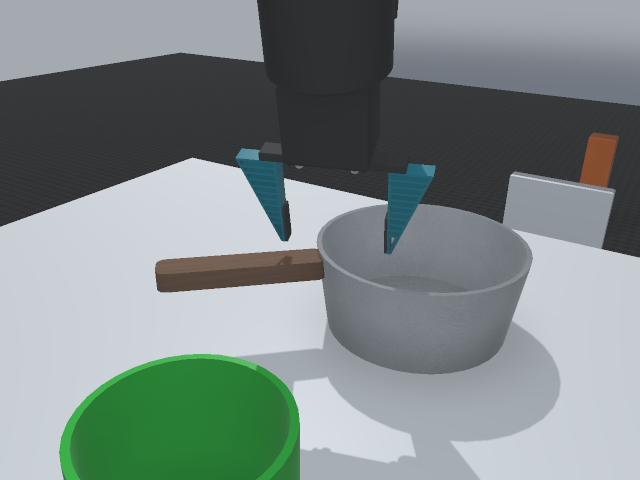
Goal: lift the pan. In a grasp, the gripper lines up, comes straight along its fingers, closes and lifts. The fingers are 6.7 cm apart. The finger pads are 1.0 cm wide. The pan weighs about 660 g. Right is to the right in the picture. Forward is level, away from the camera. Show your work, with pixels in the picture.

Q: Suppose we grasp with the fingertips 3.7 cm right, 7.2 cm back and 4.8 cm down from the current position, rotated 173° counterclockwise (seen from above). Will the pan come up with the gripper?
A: Open fingertips: [346, 353] and [452, 378]
Their height above the table: 2.6 cm
Way in: clear.
Between the pads: nothing. They close 0.3 cm to the side of it.
Answer: No.
